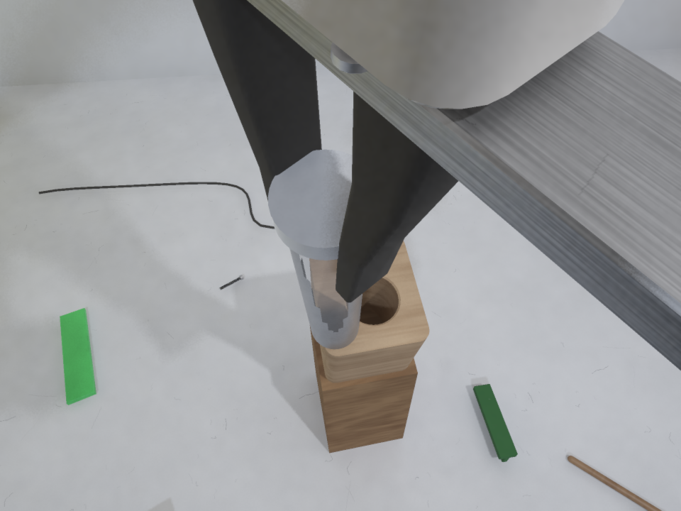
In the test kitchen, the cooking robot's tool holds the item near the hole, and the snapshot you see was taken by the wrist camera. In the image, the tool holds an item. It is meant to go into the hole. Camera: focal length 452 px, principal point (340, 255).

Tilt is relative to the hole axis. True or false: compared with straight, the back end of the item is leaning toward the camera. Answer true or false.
true
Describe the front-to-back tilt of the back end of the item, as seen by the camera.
Leaning toward the camera
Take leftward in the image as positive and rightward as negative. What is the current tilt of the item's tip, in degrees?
-2°
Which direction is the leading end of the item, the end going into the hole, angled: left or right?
right
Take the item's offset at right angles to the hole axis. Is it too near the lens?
Yes
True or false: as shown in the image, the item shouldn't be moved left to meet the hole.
True
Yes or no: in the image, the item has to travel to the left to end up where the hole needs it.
No
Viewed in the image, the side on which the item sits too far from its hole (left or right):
Left
